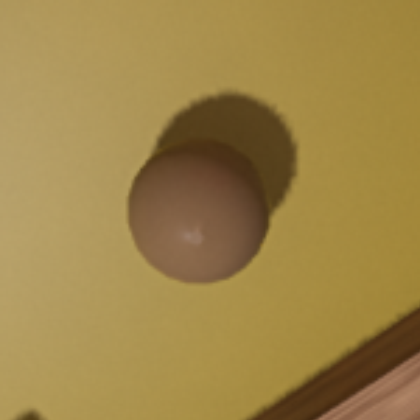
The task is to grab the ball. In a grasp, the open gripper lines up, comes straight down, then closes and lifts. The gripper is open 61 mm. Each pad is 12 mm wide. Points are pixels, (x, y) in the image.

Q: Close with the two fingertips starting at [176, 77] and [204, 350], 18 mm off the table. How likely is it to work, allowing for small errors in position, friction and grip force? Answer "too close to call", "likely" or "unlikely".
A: likely
